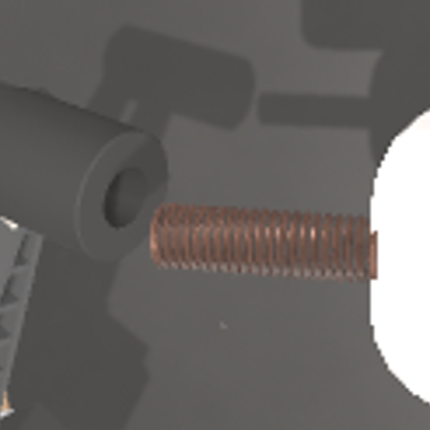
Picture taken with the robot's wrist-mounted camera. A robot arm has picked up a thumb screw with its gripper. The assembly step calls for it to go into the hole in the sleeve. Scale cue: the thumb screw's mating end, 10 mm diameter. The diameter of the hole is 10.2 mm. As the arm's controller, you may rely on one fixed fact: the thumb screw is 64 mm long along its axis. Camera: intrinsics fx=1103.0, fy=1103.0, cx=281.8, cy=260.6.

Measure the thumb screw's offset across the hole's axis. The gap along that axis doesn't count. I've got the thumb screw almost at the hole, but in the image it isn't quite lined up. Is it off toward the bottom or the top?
bottom

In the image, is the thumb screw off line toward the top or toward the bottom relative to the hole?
Toward the bottom

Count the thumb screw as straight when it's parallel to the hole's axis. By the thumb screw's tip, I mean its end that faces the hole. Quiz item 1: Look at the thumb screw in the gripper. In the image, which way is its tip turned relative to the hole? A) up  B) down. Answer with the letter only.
B

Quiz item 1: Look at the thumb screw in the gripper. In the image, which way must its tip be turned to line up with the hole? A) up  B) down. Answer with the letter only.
A

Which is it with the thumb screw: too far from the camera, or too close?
Too close to the camera, 4.5 mm.

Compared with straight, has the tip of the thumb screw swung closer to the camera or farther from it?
closer

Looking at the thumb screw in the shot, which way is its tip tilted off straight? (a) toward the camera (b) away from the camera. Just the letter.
a

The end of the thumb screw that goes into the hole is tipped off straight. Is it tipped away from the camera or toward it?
toward
